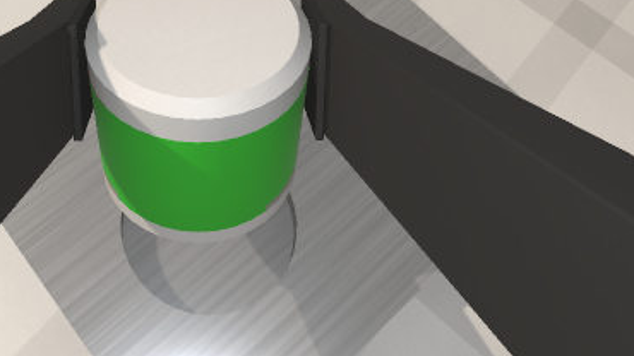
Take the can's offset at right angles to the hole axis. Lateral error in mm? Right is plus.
-2.7 mm

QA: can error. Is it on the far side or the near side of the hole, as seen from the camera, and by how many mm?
Far side, 4.4 mm

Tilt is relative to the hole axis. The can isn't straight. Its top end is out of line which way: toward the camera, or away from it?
away

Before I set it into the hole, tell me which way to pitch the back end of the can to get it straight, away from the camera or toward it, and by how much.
Toward the camera by 18°

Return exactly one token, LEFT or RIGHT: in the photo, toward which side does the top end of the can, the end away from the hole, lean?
LEFT
